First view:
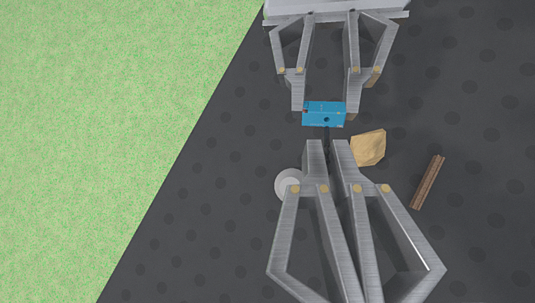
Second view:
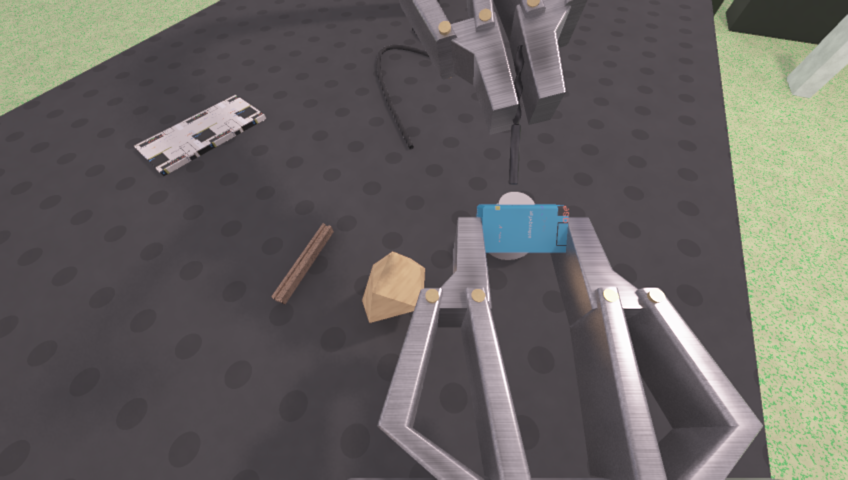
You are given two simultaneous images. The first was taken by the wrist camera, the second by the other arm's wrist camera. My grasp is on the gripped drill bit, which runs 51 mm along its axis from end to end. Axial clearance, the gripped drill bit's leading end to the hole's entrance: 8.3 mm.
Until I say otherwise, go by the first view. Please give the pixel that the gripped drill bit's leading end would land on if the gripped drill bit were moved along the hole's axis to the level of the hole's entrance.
(326, 121)
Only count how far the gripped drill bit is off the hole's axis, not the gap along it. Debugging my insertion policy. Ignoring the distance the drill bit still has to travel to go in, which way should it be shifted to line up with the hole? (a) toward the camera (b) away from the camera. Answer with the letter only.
a
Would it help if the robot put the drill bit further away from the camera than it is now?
No
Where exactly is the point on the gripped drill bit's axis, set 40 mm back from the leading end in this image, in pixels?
(327, 164)
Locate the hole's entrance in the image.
(326, 119)
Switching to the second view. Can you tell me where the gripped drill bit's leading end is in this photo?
(513, 184)
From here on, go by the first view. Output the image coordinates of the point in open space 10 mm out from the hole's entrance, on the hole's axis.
(326, 126)
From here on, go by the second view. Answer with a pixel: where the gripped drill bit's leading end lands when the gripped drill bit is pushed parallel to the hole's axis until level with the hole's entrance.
(512, 204)
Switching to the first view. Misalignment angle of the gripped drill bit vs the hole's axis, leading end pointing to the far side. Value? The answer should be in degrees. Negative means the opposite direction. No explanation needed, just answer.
0
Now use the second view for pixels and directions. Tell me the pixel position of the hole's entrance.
(513, 205)
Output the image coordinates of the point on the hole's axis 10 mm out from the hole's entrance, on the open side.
(515, 180)
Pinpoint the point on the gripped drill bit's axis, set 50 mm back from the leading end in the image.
(519, 50)
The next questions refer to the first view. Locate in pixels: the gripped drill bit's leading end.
(326, 127)
